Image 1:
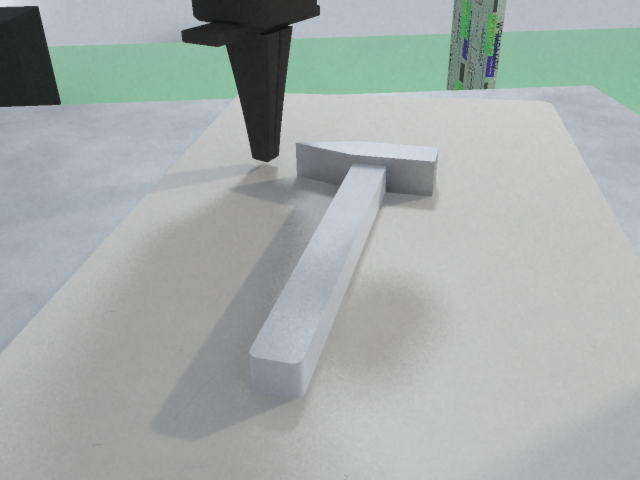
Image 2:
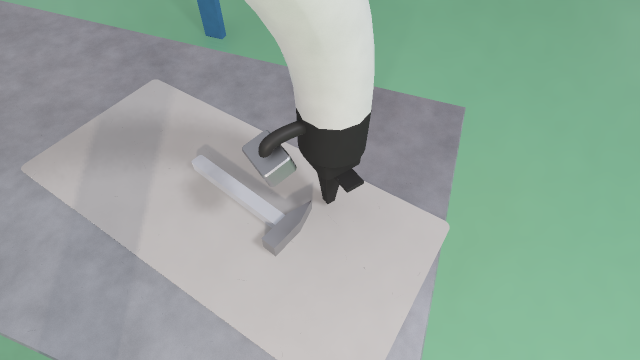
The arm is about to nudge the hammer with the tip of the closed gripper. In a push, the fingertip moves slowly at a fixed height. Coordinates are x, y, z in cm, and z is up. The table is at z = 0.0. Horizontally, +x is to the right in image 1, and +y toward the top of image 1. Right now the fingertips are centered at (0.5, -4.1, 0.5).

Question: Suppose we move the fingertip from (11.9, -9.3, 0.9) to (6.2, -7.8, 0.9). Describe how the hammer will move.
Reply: It slides along with almost no turn.
